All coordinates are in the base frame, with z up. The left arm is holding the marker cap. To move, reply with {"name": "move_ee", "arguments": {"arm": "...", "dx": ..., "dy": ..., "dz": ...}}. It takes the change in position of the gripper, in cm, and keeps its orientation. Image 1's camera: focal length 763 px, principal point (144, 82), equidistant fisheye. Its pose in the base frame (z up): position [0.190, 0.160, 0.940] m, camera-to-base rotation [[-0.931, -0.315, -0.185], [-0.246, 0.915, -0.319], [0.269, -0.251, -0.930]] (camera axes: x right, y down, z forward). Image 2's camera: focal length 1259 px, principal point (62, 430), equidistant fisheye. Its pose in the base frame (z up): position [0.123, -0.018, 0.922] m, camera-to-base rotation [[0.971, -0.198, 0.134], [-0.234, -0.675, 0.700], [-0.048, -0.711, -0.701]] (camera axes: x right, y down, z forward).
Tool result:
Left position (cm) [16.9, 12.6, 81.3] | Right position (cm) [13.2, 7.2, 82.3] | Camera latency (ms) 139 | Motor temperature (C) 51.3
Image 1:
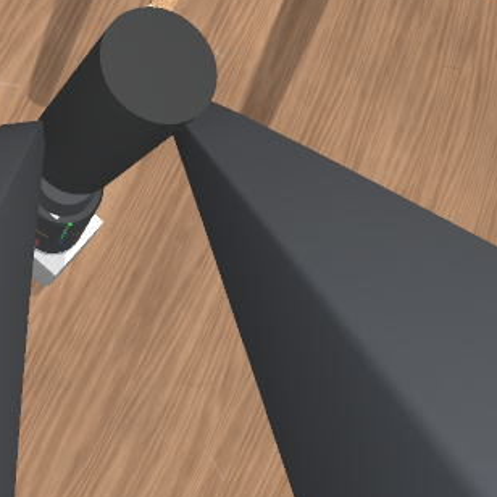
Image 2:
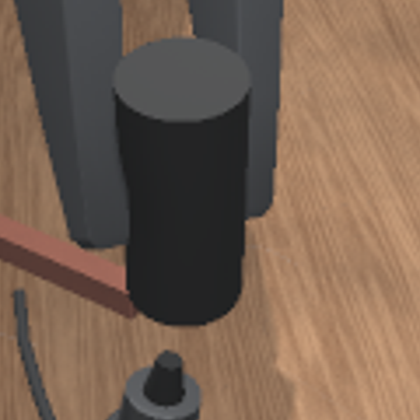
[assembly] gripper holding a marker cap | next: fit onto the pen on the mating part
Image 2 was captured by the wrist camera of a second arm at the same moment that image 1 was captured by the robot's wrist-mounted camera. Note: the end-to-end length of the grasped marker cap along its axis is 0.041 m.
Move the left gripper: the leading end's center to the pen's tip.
{"name": "move_ee", "arguments": {"arm": "left", "dx": -0.2, "dy": 0.1, "dz": -1.6}}

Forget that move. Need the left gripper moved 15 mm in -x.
{"name": "move_ee", "arguments": {"arm": "left", "dx": -1.5, "dy": 0.0, "dz": 0.0}}

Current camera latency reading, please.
139 ms
